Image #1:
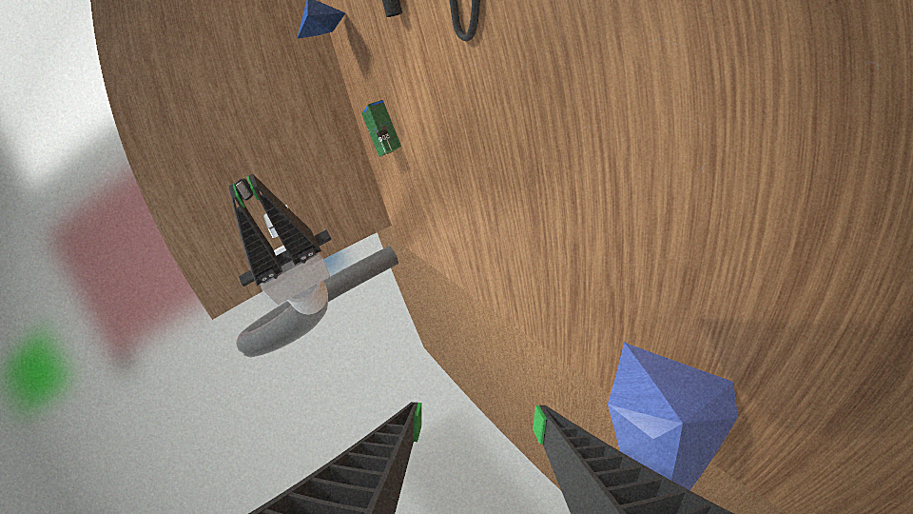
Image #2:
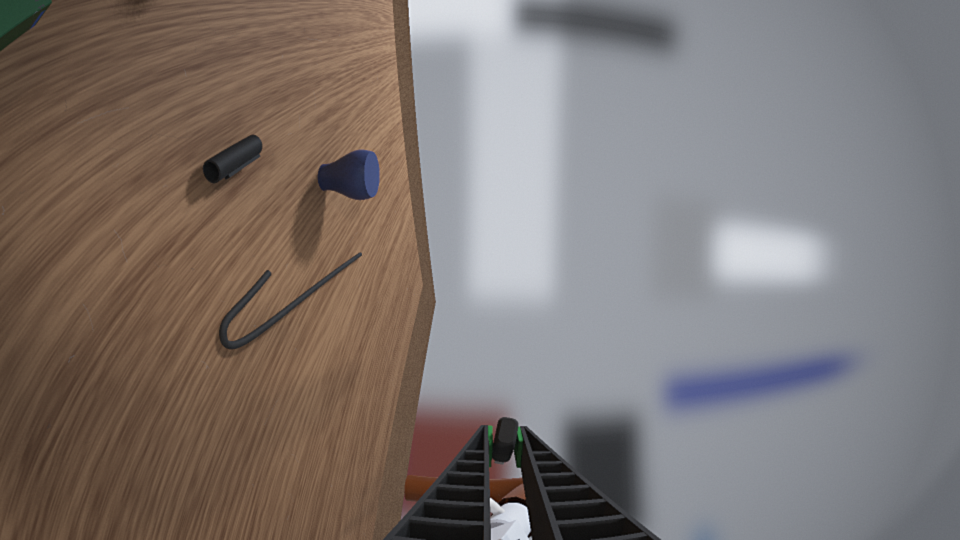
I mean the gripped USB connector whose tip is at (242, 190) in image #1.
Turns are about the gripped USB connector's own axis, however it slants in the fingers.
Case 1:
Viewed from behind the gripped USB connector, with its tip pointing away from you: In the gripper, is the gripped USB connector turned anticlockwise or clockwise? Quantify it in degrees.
10 degrees clockwise

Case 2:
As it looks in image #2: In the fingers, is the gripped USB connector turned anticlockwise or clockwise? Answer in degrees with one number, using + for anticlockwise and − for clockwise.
-10

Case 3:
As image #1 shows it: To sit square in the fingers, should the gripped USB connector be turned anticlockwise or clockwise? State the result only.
Clockwise

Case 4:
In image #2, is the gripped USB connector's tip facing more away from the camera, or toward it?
Away

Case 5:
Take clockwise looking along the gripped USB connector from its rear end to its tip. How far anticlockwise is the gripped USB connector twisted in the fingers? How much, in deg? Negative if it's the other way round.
-10
